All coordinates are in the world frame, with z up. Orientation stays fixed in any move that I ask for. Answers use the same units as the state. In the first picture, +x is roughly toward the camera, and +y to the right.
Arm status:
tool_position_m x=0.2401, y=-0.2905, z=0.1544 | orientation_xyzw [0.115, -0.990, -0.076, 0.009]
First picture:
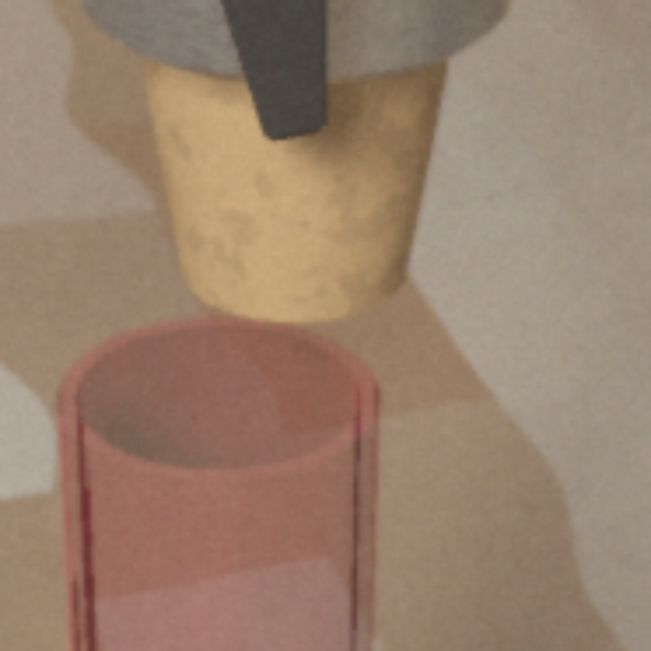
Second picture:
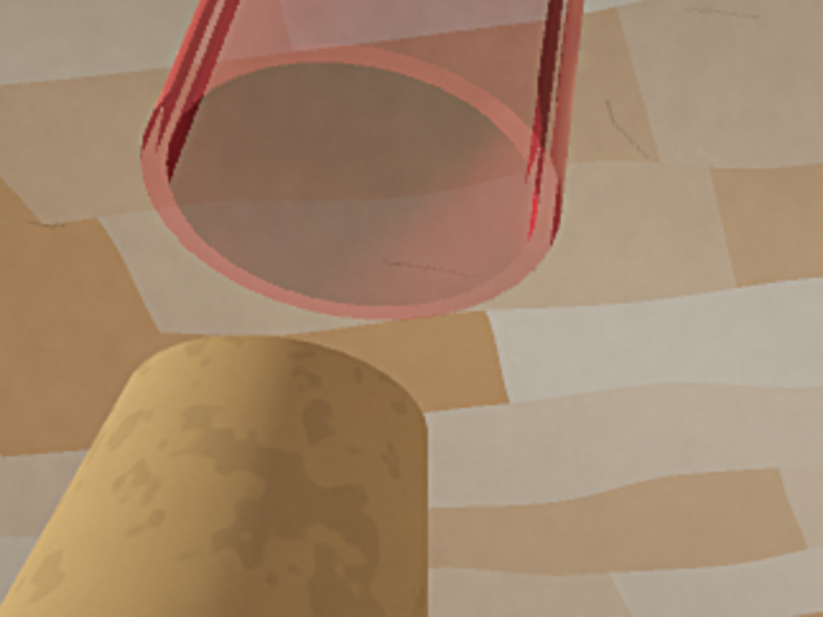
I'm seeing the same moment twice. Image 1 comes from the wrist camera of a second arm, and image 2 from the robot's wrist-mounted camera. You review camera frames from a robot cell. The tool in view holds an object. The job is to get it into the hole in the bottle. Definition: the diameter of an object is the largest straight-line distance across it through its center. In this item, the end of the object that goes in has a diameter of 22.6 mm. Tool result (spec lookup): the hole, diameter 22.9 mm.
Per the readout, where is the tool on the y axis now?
-0.2905 m
